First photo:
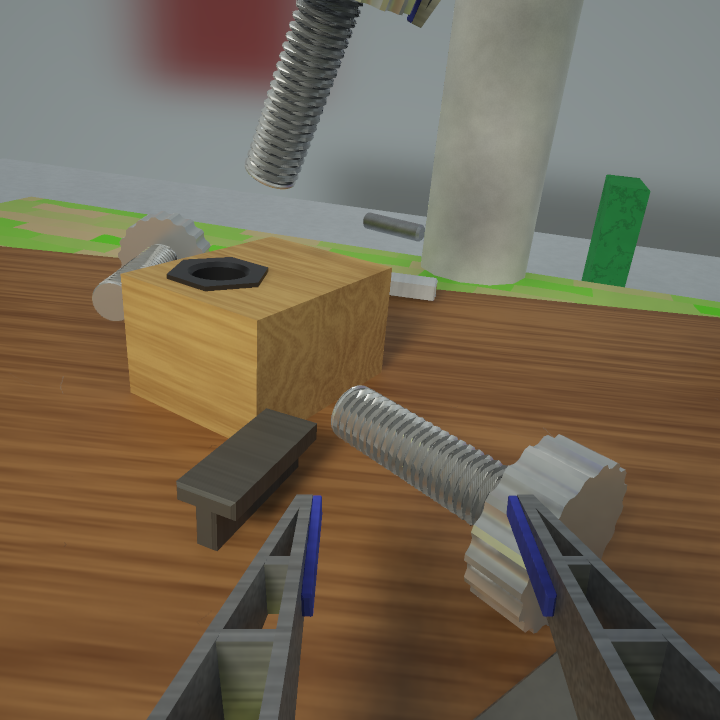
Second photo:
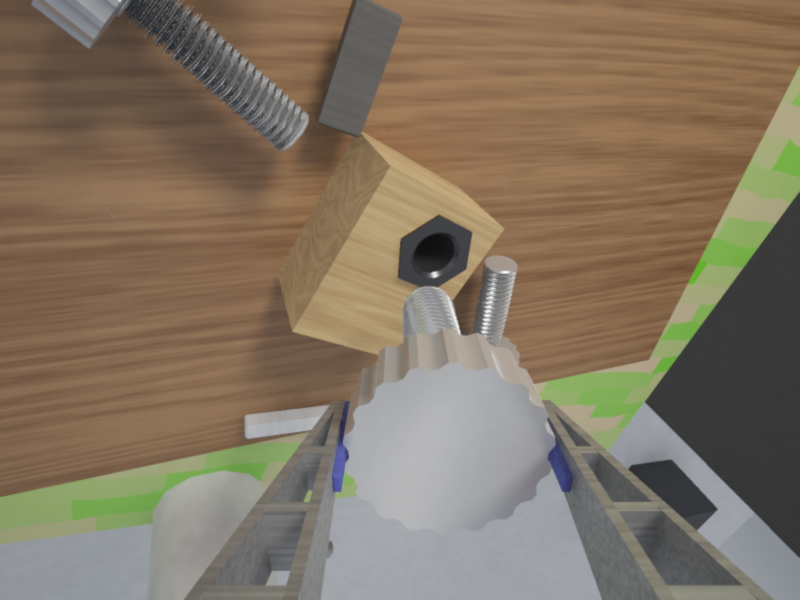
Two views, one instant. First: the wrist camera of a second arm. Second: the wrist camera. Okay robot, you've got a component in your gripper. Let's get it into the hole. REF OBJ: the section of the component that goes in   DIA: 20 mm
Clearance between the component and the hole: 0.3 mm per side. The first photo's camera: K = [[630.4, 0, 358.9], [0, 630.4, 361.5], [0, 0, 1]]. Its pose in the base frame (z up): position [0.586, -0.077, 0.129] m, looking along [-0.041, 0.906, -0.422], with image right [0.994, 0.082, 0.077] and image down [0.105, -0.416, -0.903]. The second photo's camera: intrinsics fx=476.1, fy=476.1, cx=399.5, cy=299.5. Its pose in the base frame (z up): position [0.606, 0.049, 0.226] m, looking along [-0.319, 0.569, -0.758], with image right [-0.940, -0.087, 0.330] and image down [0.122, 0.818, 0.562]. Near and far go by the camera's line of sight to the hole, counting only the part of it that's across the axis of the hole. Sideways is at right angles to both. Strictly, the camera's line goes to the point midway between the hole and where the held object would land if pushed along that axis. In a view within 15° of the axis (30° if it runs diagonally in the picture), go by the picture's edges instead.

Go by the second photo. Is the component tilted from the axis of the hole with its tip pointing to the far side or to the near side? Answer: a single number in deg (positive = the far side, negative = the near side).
+23
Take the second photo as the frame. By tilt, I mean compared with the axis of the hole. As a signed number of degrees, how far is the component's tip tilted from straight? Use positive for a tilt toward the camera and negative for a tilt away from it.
-23°
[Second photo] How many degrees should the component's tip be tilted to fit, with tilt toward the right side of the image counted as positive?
-8°
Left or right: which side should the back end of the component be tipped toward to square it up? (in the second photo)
Right
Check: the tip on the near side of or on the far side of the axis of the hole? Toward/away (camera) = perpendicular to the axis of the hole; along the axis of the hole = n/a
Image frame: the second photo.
near side
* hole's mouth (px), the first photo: [219, 270]
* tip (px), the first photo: [269, 175]
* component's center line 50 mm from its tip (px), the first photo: [318, 36]
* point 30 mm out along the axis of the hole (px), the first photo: [217, 192]
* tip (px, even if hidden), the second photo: [428, 308]
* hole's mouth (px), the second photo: [435, 255]
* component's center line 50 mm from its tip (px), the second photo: [437, 375]
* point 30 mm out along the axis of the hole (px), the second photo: [463, 291]
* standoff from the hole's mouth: 3.8 cm
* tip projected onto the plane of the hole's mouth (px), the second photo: [396, 260]
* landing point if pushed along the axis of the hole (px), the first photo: [268, 275]
